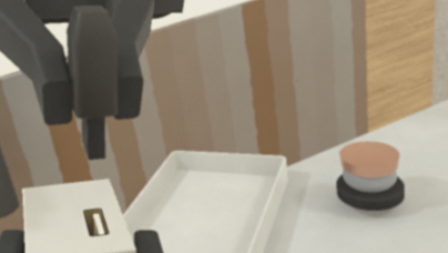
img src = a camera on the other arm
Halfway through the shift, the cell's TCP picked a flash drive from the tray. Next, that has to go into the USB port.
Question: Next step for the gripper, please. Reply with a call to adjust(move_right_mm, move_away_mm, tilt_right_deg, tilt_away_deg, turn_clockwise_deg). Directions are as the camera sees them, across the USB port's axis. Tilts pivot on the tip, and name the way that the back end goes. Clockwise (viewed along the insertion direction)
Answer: adjust(0.0, 0.1, 0, 0, 0)

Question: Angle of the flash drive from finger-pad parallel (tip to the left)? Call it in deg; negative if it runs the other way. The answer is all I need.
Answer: 0

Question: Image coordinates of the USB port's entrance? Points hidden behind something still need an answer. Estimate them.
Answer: (95, 221)

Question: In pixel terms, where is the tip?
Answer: (93, 149)

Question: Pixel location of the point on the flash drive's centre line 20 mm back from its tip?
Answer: (91, 76)

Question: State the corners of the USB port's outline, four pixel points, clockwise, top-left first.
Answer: (84, 210), (100, 208), (108, 233), (90, 236)

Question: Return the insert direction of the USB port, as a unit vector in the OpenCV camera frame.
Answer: [0.01, 0.92, 0.38]

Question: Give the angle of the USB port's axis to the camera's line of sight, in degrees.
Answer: 55

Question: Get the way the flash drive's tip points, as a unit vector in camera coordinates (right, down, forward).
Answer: [0.00, 0.93, 0.38]

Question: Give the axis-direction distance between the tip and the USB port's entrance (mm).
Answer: 22.6

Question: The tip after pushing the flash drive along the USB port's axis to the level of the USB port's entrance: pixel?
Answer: (95, 222)
